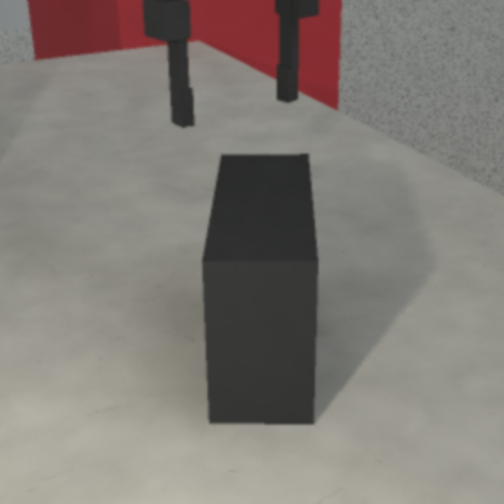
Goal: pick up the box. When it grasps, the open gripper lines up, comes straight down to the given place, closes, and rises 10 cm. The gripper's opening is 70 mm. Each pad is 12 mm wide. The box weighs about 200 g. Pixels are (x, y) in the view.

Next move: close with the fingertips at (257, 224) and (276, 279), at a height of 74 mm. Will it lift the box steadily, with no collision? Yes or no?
No
